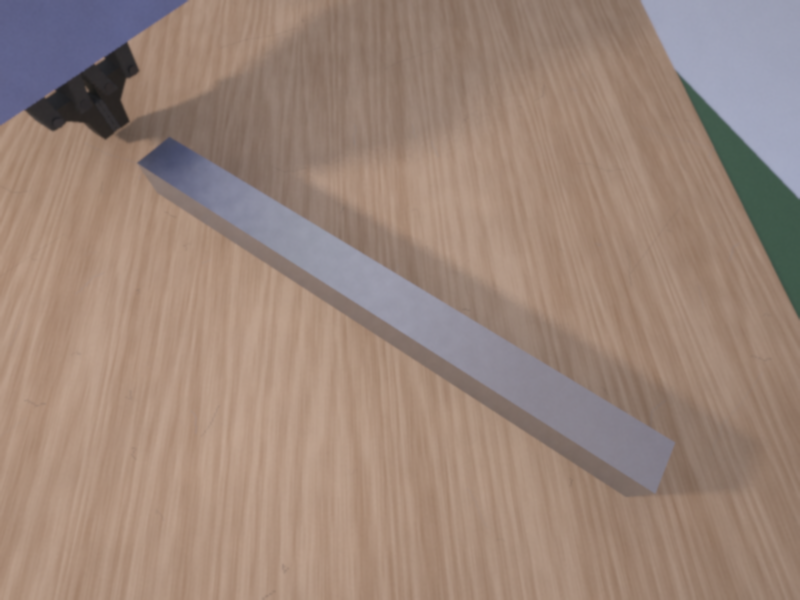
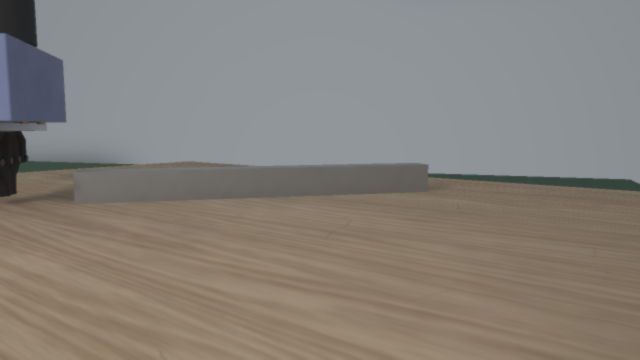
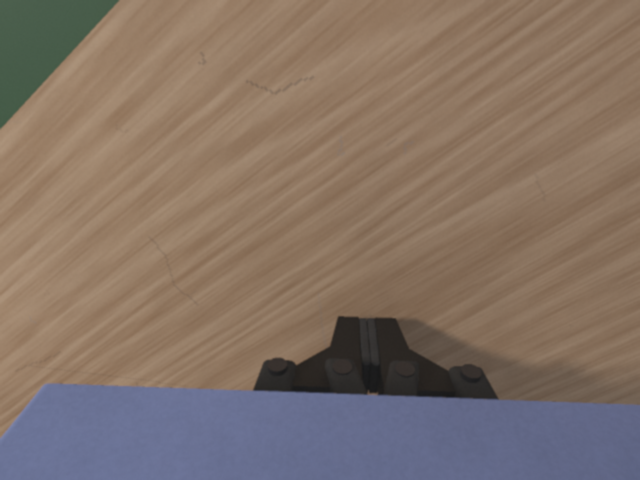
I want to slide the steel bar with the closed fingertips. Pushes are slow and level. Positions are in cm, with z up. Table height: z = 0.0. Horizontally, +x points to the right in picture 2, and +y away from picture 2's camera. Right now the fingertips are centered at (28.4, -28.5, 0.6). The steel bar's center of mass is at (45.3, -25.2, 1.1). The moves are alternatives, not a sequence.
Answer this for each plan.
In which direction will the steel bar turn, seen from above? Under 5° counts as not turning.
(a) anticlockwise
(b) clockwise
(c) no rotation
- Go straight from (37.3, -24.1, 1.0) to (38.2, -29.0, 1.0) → a
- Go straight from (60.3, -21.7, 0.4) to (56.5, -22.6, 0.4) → c
